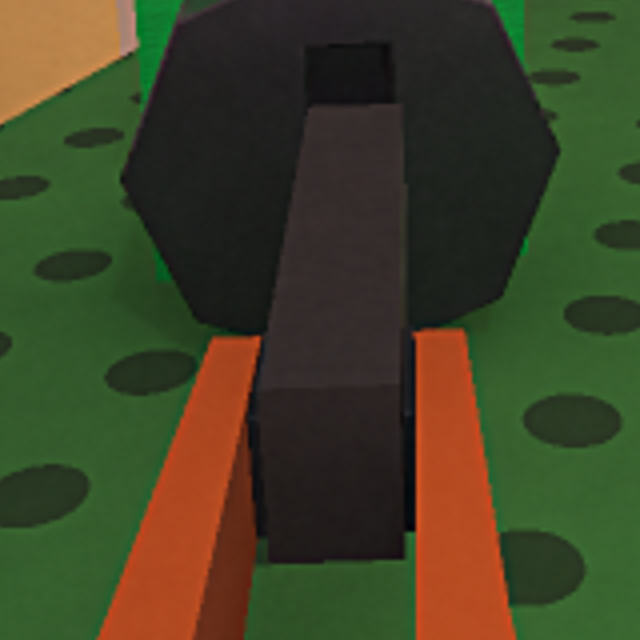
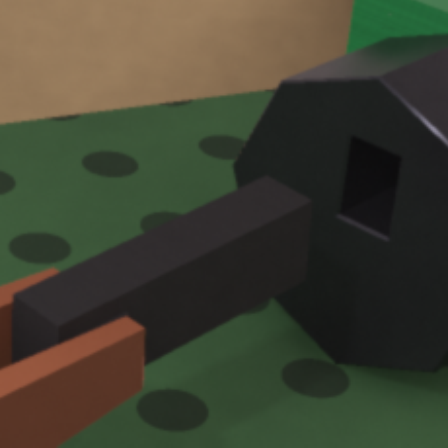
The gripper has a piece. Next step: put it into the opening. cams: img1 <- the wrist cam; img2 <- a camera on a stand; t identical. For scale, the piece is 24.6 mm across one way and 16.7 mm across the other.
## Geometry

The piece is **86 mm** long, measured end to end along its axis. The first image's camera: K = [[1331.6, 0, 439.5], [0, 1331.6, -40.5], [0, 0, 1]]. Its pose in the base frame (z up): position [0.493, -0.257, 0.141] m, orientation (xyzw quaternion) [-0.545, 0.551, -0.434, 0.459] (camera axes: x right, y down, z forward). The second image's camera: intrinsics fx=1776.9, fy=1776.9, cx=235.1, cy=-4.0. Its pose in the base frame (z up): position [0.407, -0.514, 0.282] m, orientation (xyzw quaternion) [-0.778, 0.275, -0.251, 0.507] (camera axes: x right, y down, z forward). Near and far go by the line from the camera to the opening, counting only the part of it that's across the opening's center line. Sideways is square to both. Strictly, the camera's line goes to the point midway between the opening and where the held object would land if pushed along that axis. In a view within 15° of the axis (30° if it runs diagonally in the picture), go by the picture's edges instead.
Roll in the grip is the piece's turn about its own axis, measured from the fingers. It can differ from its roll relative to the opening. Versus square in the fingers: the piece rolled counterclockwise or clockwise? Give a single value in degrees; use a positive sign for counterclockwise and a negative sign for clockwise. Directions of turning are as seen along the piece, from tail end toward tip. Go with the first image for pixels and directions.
0

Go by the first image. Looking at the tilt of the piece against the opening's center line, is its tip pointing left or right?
Right

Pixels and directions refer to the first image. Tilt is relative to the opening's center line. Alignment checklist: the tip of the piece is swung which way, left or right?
right

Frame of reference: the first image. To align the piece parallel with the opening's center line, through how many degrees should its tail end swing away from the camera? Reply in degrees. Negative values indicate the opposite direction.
-4

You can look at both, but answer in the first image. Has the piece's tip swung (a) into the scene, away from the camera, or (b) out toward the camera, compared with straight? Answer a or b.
b
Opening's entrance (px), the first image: (351, 105)
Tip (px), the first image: (358, 168)
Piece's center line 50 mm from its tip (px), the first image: (346, 315)
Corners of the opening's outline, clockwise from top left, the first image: (306, 50), (390, 45), (394, 160), (312, 165)
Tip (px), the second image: (286, 227)
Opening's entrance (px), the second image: (368, 187)
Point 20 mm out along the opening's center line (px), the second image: (325, 208)
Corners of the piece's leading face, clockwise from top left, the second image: (266, 175), (312, 200), (305, 280), (260, 253)
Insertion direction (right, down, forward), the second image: [0.64, -0.21, 0.74]
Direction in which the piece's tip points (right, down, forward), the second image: [0.70, -0.26, 0.66]
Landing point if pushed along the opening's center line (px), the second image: (367, 186)
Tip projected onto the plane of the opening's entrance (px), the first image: (350, 106)
